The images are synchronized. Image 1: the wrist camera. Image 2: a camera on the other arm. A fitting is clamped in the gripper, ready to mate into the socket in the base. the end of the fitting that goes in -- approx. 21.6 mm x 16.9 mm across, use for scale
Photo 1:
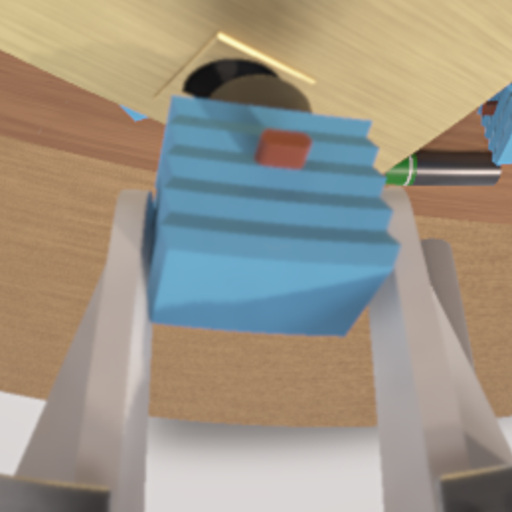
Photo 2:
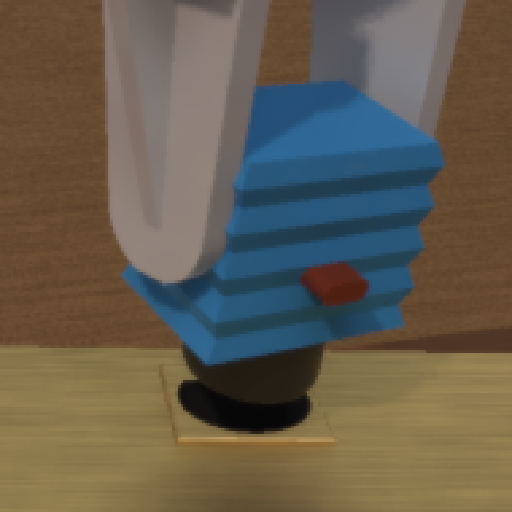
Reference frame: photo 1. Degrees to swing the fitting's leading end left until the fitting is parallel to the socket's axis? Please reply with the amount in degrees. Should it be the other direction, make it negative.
-0.4
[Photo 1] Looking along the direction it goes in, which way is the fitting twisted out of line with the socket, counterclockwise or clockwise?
It's twisted 24.7° counterclockwise out of line.
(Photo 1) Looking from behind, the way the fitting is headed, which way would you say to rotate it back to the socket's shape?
Clockwise.
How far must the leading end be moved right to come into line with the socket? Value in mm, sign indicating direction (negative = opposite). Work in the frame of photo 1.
-5
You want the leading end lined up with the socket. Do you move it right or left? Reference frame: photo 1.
Left
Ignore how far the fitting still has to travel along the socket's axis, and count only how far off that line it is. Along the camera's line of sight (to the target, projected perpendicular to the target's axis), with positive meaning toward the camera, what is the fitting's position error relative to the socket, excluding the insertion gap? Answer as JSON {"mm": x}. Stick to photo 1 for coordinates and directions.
{"mm": 5}
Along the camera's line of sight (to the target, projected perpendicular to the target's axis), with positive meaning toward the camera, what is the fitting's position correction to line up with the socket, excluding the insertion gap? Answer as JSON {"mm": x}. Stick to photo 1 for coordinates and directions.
{"mm": -5}
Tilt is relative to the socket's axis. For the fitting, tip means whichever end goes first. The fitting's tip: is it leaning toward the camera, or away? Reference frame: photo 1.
away
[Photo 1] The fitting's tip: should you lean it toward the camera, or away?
toward
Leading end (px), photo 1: (257, 113)
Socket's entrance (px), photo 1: (233, 92)
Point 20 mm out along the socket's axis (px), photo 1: (233, 171)
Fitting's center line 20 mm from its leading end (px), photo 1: (261, 192)
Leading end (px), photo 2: (249, 364)
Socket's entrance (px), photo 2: (244, 398)
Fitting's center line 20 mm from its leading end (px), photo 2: (272, 251)
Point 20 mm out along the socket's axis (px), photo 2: (254, 284)
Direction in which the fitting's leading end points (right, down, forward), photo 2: [-0.16, 0.93, 0.35]
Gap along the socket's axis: 9 mm
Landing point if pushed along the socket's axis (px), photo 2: (244, 419)
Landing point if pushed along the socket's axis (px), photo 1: (256, 78)
